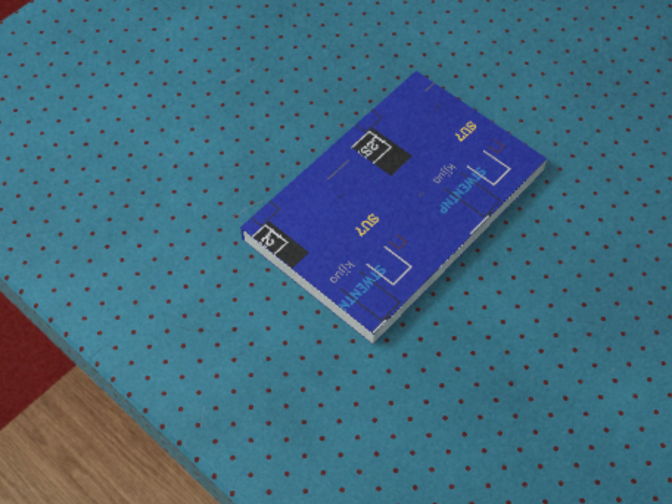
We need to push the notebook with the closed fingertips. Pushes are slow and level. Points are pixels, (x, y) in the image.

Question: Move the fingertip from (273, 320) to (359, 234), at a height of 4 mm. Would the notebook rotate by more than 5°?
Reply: No
